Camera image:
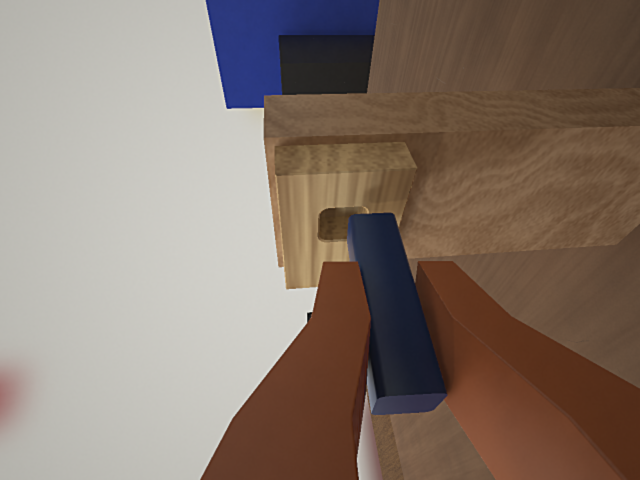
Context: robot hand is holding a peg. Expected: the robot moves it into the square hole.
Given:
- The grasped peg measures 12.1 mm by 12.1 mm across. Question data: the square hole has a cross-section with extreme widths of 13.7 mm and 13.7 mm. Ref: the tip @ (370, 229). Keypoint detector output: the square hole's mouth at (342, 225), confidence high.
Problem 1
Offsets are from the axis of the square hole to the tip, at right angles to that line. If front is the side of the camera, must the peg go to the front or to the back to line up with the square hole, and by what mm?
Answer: To the back, 4.5 mm.
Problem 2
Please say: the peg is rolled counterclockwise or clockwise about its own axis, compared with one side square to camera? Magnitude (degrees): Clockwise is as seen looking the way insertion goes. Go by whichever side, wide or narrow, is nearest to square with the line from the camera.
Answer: Clockwise, 14°
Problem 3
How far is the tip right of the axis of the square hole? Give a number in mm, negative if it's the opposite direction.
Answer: 7.2
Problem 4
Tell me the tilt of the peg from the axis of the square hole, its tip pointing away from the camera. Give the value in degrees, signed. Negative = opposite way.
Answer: 1
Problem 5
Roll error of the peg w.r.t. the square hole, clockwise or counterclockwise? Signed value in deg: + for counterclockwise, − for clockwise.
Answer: 2
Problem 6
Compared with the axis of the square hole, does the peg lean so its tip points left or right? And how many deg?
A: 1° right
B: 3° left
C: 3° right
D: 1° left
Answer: C
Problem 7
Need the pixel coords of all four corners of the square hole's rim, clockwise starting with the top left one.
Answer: (320, 209), (368, 207), (362, 239), (319, 241)
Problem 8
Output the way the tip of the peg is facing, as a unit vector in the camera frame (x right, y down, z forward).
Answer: [-0.05, -0.75, 0.66]
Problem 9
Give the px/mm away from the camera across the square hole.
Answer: 2.3
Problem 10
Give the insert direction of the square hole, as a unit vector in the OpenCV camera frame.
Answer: [-0.10, -0.75, 0.65]
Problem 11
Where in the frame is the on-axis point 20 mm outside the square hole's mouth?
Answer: (354, 281)
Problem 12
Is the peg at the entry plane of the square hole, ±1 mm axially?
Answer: No
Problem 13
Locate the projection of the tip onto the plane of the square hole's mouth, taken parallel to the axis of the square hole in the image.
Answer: (364, 208)
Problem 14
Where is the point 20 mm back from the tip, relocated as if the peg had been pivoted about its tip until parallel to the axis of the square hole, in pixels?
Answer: (388, 294)
